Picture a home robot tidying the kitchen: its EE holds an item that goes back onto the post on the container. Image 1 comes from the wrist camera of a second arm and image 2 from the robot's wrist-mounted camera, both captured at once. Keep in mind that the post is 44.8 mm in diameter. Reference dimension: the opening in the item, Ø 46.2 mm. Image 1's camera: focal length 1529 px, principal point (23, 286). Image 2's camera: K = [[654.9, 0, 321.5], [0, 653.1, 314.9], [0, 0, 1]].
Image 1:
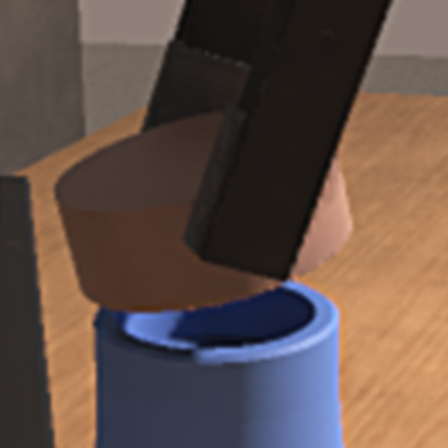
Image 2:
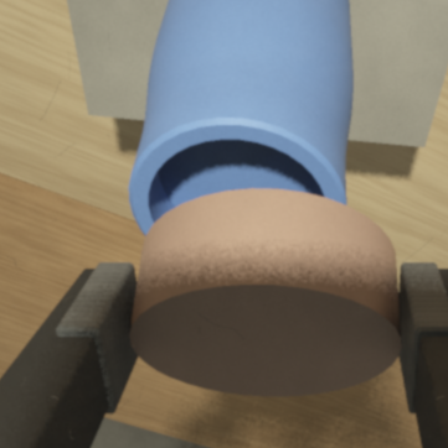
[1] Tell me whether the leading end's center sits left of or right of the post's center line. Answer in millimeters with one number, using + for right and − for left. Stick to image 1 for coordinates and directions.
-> 0.0
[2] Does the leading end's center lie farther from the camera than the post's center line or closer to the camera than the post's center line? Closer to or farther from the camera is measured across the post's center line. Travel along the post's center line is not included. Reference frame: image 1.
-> Closer
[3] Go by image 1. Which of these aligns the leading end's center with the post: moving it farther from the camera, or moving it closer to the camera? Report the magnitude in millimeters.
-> Farther, 7.4 mm
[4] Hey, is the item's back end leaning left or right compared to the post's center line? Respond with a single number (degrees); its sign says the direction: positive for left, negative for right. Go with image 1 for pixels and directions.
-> 12
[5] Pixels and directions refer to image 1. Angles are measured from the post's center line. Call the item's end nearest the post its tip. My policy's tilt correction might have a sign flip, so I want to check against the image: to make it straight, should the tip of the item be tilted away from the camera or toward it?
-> The tip should be tilted toward the camera.
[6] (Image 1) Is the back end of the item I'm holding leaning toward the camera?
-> Yes.
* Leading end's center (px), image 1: (213, 253)
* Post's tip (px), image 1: (214, 311)
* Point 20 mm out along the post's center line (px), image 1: (212, 205)
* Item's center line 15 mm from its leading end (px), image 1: (194, 173)
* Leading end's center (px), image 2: (271, 265)
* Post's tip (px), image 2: (238, 213)
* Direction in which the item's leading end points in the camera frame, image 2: [0.00, -0.89, 0.46]
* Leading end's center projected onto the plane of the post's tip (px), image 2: (274, 217)
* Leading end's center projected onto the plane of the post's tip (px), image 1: (215, 325)
